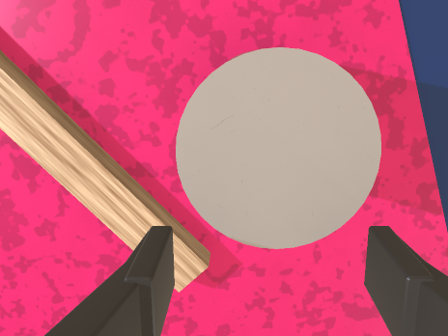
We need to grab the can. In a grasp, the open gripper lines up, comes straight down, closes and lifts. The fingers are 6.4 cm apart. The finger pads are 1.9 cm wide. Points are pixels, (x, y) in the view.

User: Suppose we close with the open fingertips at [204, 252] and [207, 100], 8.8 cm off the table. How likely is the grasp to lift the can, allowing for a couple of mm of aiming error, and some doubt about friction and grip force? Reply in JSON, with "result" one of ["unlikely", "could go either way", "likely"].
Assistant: {"result": "unlikely"}
